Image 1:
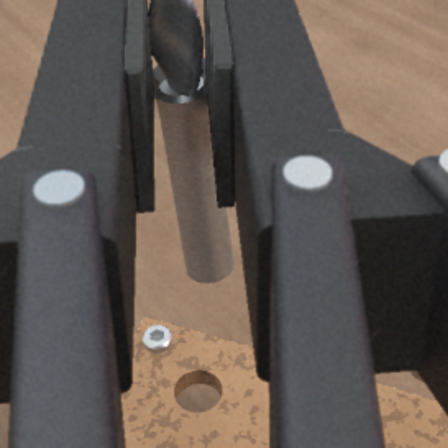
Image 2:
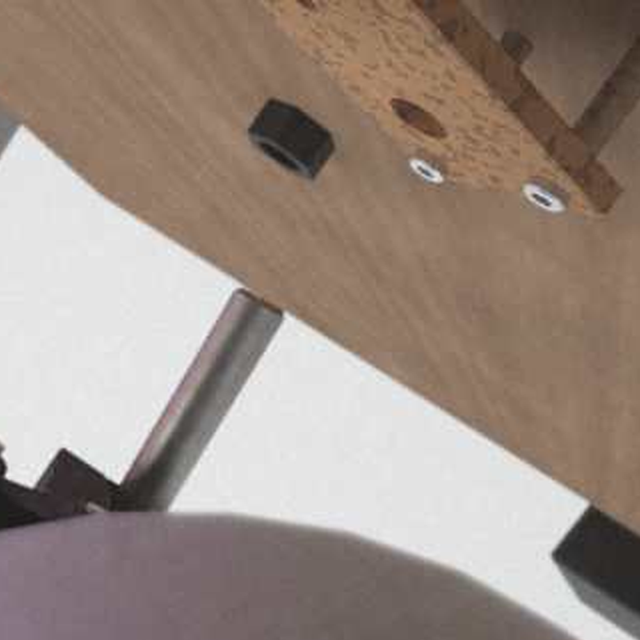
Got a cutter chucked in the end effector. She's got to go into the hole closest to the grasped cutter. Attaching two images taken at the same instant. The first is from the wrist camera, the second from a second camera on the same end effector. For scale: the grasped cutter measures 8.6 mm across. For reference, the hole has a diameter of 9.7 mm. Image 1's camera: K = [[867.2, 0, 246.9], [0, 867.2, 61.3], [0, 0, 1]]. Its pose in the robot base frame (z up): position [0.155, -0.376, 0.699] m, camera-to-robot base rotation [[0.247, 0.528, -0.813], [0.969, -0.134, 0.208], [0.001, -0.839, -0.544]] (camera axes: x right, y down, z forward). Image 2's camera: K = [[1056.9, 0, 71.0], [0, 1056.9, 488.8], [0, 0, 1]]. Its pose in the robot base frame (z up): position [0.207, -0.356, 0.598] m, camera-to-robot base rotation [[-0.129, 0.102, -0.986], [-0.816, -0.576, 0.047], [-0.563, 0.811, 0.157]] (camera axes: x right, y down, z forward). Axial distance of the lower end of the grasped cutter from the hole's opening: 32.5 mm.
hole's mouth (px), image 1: (198, 390)
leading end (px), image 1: (210, 269)
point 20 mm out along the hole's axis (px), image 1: (194, 322)
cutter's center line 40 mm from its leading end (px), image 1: (180, 74)
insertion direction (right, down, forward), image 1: [0.00, 0.84, 0.54]
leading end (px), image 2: (262, 298)
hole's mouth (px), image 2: (418, 118)
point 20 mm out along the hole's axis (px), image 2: (333, 239)
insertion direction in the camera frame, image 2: [0.56, -0.81, -0.16]
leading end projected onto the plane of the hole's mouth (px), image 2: (398, 106)
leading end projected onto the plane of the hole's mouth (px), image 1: (214, 386)
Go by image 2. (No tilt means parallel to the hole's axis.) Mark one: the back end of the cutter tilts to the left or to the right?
right
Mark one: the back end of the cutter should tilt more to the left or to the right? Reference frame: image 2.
left
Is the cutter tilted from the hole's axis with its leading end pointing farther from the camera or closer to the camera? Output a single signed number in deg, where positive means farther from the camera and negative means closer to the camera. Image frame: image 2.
-6
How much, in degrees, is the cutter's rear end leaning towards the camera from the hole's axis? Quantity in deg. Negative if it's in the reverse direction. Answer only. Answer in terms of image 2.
-6
